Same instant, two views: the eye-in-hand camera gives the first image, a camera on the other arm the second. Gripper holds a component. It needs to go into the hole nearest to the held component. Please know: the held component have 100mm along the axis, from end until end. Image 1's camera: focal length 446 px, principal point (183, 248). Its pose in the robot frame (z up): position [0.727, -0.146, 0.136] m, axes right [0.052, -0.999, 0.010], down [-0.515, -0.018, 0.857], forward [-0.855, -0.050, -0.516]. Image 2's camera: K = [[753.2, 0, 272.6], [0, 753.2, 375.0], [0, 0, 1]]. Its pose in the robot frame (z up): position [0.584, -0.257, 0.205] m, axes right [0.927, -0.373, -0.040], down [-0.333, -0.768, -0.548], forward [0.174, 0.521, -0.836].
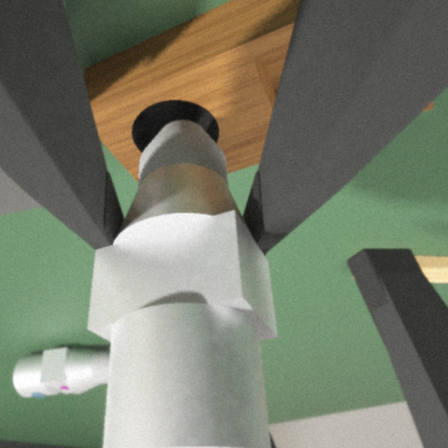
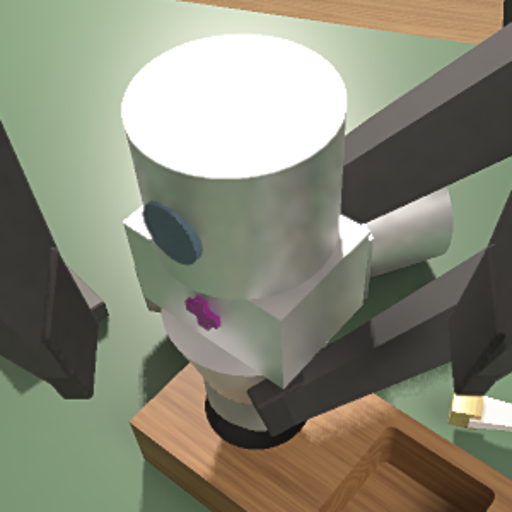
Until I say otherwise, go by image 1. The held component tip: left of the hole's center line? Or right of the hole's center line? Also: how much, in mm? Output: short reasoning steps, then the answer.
Leading end at (182, 137), hole at (175, 134)
Gap along the axis ≈ 1.2 mm
Pushed straight in, it lands at (182, 135)
Its miss has a component of 7.0 px right
Scale that way ≈ 2.9 px/mm
Offset = 7.0 / 2.9 = 2.4 mm
Final answer: 2.4 mm right

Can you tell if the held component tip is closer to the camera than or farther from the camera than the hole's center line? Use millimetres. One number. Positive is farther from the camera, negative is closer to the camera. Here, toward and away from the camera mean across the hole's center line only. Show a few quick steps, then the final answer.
Image 1: leading end at (182, 137), hole at (175, 134)
Image 2: leading end at (260, 406), hole at (258, 402)
Let g be the gap along the axis, d the offset away from image 1's camera, and s the offset to the right in image 1
s ≈ 2.4 mm
In image 1 it looks 0.9 mm out along the axis: 0.7 g + 0.71 d - 0.01 s = 0.9
In image 2 it looks 0.7 mm across the axis (right is positive): -0.95 d + 0.32 s = 0.7
Solving: g = 1.2 mm, d = 0.1 mm
Final answer: 0.1

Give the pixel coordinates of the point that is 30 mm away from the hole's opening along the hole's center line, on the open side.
(175, 205)

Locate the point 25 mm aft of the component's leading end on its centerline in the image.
(183, 195)

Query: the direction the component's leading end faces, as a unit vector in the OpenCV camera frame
[-0.01, -0.85, 0.52]

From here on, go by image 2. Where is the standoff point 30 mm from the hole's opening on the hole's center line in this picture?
(251, 340)

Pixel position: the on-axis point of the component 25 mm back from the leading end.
(256, 355)

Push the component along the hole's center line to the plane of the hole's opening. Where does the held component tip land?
(261, 409)
